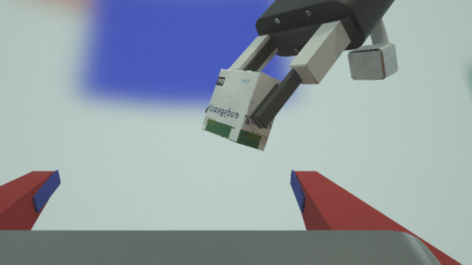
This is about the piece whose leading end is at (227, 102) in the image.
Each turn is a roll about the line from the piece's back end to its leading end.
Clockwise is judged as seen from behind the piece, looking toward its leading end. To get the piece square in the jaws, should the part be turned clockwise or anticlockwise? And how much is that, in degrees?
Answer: Clockwise, 4.6 deg
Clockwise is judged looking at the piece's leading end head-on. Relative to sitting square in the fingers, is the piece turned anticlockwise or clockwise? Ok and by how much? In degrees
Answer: Clockwise, 4.6 deg
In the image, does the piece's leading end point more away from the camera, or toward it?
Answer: Toward
